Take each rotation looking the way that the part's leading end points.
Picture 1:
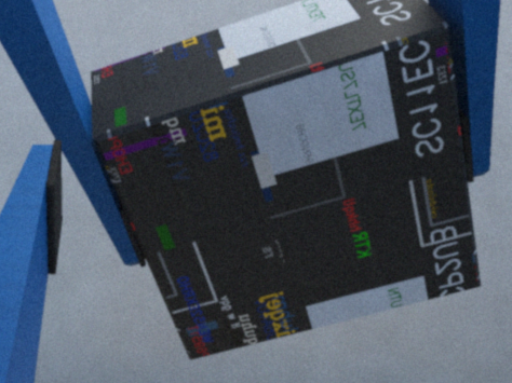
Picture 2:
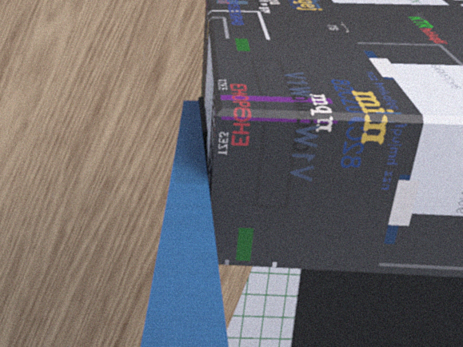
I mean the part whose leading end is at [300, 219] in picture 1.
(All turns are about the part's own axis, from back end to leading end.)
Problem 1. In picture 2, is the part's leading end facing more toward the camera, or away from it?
away

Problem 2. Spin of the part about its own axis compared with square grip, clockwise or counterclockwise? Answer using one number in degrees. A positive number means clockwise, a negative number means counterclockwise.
2
